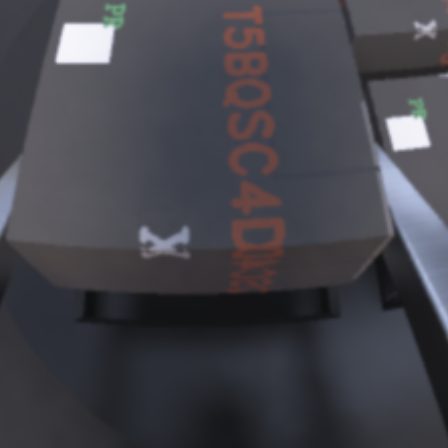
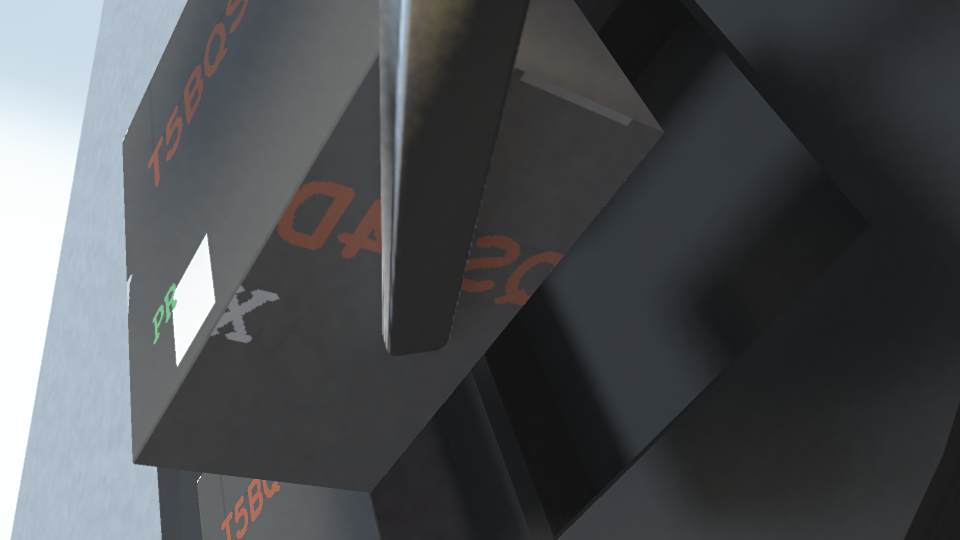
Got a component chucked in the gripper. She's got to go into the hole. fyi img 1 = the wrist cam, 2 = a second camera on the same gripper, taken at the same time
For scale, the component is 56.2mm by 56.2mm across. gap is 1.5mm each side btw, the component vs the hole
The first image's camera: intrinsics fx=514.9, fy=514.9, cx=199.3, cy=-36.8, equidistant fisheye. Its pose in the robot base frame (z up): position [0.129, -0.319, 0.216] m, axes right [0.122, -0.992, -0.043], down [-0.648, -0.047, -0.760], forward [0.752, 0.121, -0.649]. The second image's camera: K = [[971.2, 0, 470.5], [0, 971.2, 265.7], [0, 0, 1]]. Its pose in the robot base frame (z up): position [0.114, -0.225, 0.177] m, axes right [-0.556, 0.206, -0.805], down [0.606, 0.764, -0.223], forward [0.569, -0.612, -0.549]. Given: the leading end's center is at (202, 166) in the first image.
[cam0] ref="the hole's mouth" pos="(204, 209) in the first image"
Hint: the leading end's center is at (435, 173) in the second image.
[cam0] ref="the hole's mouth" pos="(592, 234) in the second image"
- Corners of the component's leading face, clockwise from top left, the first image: (89, 65), (314, 59), (351, 283), (56, 287)
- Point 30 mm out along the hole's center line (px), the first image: (199, 156)
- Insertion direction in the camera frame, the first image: [0.04, 0.76, 0.65]
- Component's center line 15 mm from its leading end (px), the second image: (328, 136)
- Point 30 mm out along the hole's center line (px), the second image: (414, 176)
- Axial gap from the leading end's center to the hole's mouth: 27 mm
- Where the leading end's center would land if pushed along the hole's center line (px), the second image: (596, 227)
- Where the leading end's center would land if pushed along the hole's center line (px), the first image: (206, 213)
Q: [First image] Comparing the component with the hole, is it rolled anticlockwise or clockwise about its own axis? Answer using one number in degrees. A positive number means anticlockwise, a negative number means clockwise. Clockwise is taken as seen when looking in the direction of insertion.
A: 0
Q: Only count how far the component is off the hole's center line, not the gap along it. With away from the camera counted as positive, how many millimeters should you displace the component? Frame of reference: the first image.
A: 1 mm
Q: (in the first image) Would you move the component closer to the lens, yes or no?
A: No
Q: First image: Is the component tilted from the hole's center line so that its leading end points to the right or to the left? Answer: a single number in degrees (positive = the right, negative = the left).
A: -1
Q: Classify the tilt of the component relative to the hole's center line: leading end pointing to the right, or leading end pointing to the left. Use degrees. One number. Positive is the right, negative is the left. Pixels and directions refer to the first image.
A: -1
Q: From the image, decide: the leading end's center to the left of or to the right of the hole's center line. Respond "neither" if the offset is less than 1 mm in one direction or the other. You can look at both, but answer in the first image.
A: neither
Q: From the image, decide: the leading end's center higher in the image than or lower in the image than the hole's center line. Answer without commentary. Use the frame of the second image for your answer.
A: Higher
